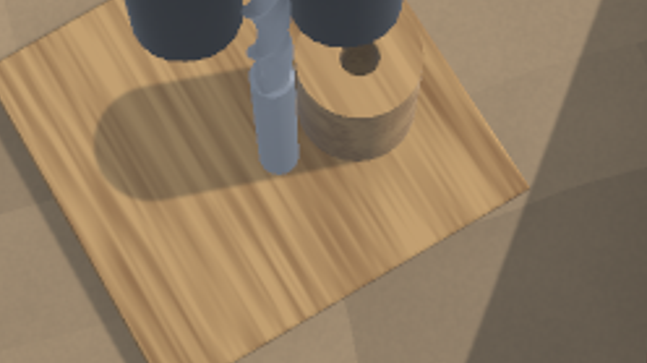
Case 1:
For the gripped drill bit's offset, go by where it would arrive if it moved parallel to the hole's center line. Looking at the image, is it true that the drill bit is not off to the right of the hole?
Yes

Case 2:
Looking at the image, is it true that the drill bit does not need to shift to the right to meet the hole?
No

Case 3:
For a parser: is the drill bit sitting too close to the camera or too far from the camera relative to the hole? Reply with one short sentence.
It is too close to the camera.

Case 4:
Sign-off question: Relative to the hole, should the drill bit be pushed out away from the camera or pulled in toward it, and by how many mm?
Out away from the camera, 15.1 mm
